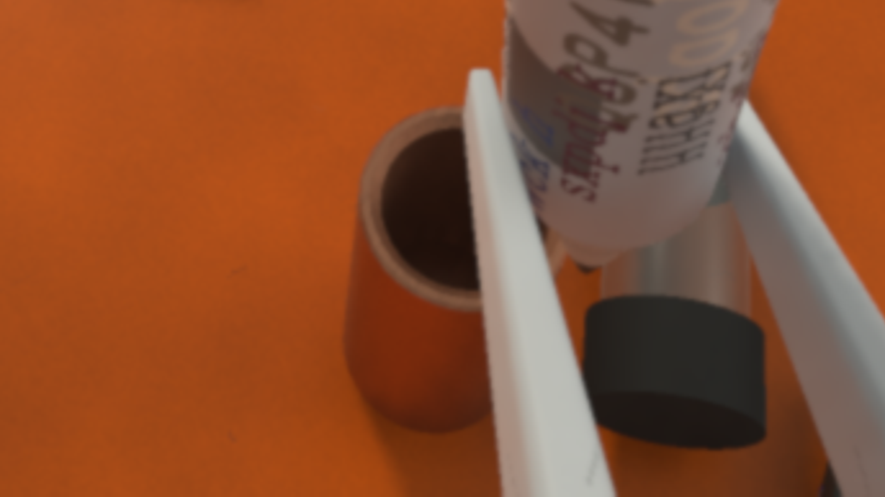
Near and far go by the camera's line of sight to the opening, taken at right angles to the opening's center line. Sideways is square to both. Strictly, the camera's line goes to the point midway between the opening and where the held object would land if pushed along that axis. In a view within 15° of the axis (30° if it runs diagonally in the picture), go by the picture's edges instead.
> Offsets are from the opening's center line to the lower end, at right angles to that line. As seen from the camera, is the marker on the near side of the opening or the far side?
near
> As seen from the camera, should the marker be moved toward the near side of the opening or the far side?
far
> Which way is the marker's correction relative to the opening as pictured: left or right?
Left
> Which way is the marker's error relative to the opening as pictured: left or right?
Right
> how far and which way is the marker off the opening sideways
13 mm right
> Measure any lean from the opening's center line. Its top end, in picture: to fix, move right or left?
right
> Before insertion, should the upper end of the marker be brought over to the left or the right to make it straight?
right
